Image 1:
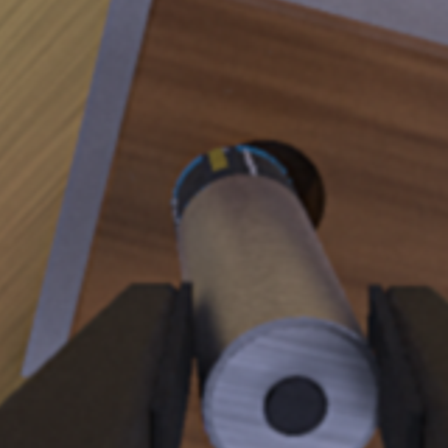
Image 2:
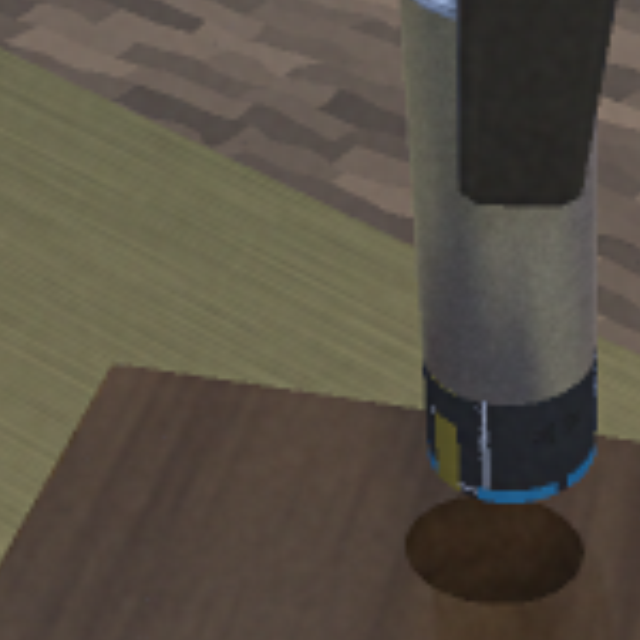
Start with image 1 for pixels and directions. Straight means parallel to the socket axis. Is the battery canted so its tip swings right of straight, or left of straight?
Left

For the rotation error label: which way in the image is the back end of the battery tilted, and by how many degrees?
Right, 7°

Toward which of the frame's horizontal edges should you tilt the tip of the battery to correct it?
Toward the bottom edge

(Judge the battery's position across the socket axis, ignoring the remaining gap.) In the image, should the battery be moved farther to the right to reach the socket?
Yes

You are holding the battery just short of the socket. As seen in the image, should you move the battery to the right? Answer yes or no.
Yes

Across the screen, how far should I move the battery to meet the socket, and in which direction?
5 mm to the right

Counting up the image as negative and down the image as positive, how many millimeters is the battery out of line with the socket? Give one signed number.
-2 mm

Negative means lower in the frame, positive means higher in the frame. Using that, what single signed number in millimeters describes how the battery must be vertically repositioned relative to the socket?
-2 mm

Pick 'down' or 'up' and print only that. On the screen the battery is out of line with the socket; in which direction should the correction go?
down
